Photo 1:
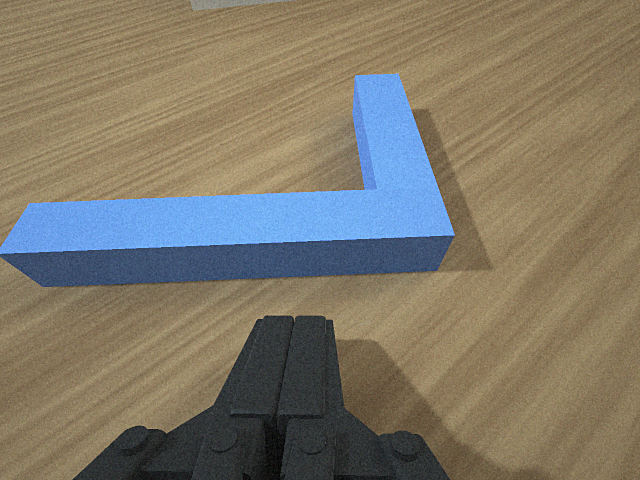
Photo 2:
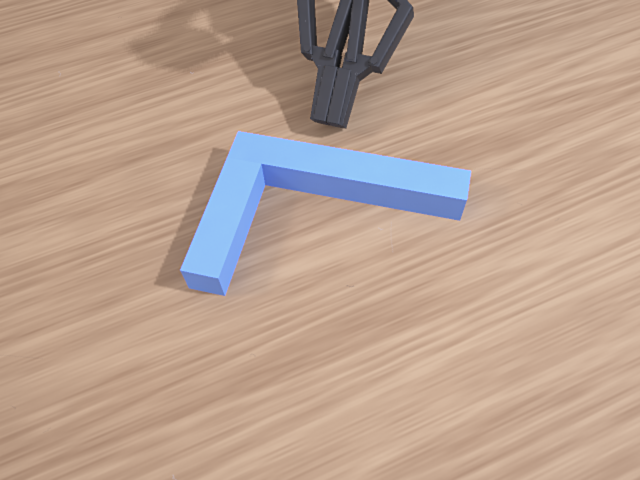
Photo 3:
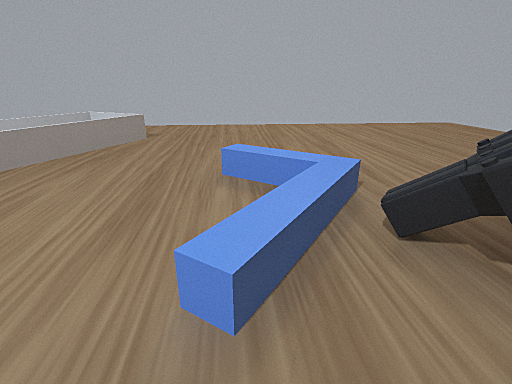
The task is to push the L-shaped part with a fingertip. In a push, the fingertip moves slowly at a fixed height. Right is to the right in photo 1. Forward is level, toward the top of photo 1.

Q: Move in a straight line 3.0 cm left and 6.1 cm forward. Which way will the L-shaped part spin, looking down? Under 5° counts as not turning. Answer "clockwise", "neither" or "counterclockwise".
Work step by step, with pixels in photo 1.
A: The push goes from (295, 345) to (228, 198).
In photo 1, it goes mostly up.
The center of mass is at (298, 198).
The push's line passes left of the center of mass.
Pushing up, left of the center of mass, turns it clockwise.
Answer: clockwise

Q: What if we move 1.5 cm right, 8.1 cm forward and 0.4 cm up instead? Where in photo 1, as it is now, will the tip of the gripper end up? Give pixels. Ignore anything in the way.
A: (337, 157)

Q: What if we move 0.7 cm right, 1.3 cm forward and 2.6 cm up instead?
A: (316, 260)

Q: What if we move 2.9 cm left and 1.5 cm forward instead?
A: (209, 301)

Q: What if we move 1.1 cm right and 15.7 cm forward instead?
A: (326, 76)

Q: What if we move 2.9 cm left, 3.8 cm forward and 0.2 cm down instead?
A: (222, 248)
